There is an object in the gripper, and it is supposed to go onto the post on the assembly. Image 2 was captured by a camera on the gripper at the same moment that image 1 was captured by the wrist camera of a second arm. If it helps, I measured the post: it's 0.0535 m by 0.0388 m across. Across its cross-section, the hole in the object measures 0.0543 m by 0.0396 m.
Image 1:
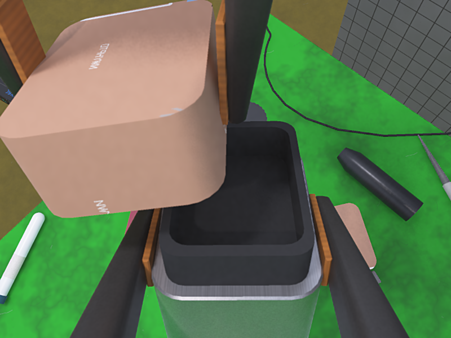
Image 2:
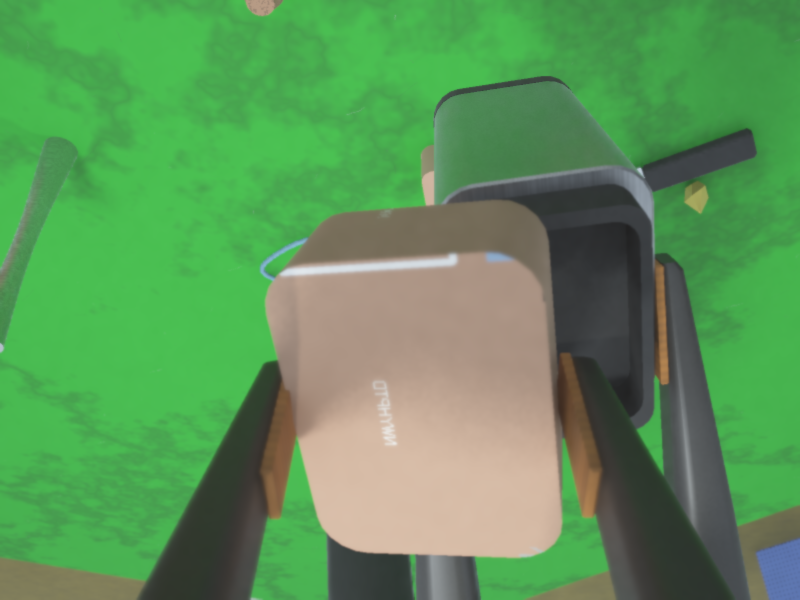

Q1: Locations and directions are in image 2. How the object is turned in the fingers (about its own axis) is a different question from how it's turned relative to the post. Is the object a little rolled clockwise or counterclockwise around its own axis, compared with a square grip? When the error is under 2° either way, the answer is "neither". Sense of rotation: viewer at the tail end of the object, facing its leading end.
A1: counterclockwise
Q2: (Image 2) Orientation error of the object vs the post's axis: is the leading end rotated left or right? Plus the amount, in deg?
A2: 9° right
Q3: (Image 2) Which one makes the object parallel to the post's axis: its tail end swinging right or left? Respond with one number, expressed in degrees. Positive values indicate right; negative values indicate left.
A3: 9
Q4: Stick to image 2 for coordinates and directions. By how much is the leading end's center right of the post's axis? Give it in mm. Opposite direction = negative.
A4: -23.9
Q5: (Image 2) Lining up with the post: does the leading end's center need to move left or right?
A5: right
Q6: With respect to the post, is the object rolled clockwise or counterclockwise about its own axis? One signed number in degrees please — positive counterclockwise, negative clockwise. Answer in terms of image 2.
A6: 0
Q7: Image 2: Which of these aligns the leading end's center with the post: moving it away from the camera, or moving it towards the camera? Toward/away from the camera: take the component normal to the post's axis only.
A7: away
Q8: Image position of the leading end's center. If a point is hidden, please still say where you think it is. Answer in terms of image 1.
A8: (148, 133)
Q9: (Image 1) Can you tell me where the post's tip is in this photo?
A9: (235, 177)
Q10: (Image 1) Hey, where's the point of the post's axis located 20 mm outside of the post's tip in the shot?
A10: (235, 121)
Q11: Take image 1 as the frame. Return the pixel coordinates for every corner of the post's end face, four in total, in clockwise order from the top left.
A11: (176, 122), (293, 120), (318, 255), (155, 256)
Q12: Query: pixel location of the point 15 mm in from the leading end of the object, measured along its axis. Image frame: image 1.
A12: (131, 87)
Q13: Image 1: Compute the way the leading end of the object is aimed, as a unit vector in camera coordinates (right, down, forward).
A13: [0.18, 0.73, 0.66]
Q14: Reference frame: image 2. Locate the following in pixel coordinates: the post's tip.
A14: (558, 334)
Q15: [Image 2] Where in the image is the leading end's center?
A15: (439, 349)
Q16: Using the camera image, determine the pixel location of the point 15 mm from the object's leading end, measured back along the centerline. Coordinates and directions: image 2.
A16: (427, 391)
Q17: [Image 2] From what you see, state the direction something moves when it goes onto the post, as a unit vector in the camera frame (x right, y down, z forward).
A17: [0.04, -0.45, 0.89]
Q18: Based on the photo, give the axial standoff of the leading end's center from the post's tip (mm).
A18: 11.4
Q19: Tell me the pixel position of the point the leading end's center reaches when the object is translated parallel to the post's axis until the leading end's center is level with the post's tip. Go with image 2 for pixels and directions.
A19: (439, 321)
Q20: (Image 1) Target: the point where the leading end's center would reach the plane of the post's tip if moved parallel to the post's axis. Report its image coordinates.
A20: (154, 163)
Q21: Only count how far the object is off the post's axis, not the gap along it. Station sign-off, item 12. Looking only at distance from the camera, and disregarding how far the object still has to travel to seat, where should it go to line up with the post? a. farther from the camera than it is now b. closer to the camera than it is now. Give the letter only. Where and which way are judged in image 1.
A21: b
